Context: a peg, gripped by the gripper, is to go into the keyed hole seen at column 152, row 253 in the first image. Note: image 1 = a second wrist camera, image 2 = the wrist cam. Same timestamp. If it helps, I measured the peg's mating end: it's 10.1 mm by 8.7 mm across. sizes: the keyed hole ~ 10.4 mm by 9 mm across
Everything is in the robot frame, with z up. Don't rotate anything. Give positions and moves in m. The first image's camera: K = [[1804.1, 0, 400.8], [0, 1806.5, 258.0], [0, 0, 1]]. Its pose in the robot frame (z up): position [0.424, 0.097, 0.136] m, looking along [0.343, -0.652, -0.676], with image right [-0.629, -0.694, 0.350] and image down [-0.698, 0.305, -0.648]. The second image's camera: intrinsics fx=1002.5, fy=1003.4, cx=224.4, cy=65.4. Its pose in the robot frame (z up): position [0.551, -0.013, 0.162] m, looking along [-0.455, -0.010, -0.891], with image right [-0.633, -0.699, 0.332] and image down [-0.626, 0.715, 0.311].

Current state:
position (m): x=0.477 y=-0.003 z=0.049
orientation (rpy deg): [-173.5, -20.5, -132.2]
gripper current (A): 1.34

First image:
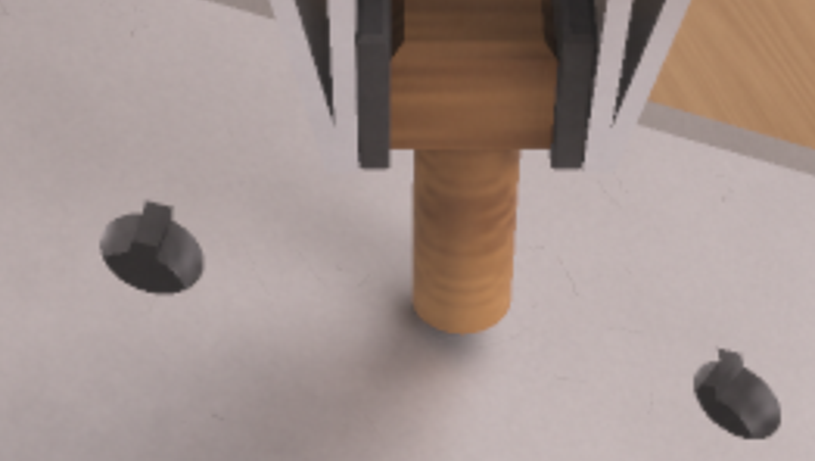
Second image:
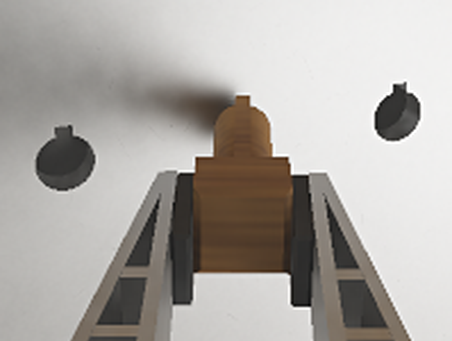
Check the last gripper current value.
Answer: 1.34 A
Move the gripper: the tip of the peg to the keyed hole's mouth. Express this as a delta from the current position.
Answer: x=0.017 y=0.022 z=-0.002
